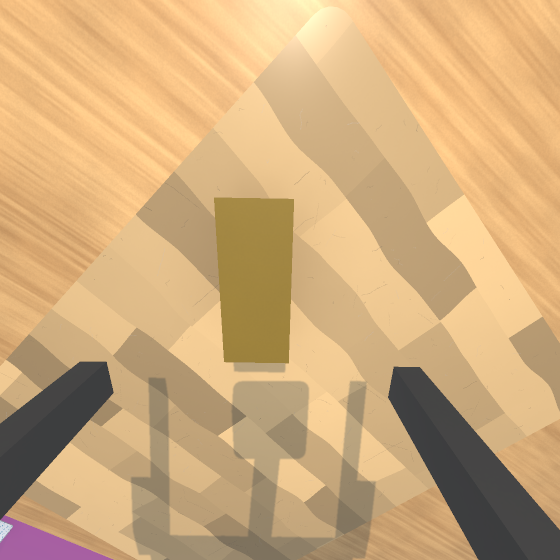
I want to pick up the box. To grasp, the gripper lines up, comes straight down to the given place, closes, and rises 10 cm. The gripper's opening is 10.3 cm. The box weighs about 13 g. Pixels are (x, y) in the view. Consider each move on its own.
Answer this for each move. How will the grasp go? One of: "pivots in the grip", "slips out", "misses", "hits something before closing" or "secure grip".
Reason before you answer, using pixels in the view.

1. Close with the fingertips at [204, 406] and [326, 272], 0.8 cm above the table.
Way in: clear.
The fingers overlap it by 1.9 cm from their tips.
They meet a corner or a slope.
That's too steep for friction to hold.
Answer: slips out

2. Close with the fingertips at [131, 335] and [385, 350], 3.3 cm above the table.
Way in: clear.
Between the pads: nothing. They close 0.6 cm short of it.
Answer: misses
